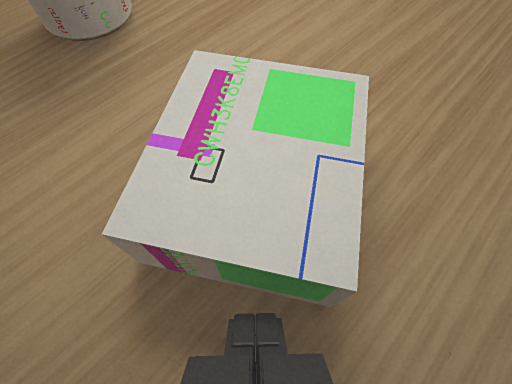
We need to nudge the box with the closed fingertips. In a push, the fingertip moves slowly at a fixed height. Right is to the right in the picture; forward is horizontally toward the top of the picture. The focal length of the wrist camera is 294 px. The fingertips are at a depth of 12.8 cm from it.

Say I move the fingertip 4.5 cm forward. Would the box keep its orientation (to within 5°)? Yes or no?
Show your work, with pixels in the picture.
The push goes from (255, 335) to (255, 236).
In the picture, it goes mostly up.
The center of mass is at (256, 166). Projected to the push's height, it's at (256, 176).
The push's line passes through the center of mass.
Pushing up, through the center of mass, slides it with almost no turn.
Answer: Yes

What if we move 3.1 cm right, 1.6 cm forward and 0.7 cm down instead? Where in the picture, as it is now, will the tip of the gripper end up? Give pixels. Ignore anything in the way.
(320, 299)

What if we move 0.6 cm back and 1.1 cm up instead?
(255, 350)

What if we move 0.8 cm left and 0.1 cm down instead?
(237, 335)

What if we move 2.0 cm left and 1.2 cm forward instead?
(210, 307)
